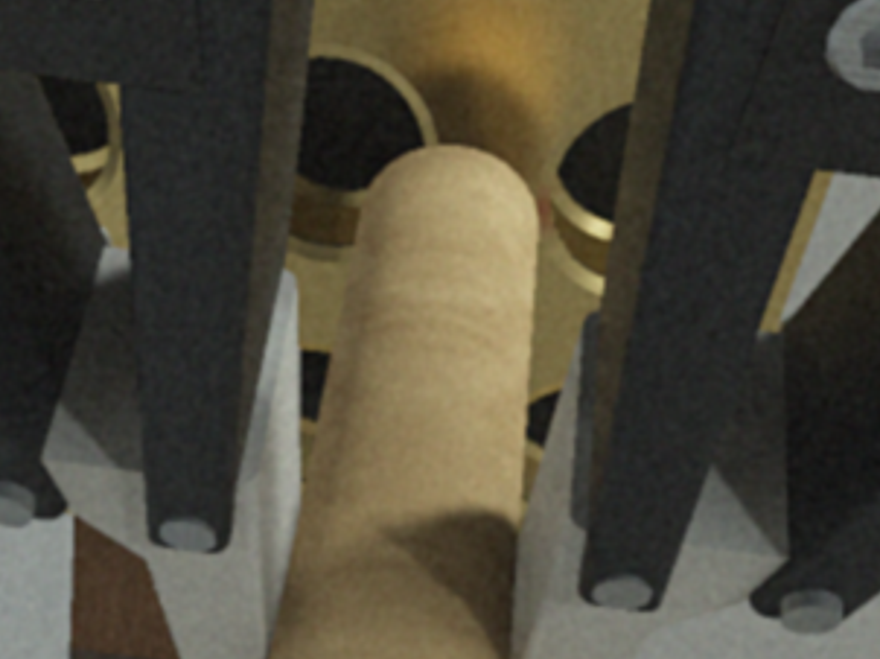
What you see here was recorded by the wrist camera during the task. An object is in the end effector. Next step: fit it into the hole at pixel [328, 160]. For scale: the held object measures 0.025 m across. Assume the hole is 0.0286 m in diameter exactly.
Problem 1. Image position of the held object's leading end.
(448, 228)

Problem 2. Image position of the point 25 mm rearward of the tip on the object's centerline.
(432, 343)

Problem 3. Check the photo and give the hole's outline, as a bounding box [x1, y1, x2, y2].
[233, 59, 425, 250]

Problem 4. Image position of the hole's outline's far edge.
(313, 248)

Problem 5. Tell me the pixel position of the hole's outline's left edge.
(233, 138)

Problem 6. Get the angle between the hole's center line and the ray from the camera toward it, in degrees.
26

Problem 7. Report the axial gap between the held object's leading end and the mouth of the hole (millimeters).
12

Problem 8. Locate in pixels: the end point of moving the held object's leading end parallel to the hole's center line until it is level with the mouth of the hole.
(453, 188)

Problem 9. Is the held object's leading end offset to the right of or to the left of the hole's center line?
right

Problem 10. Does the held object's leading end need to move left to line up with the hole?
yes

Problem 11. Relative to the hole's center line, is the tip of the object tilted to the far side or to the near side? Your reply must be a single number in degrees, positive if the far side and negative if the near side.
-6

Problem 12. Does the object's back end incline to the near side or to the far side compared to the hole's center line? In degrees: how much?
6° to the far side
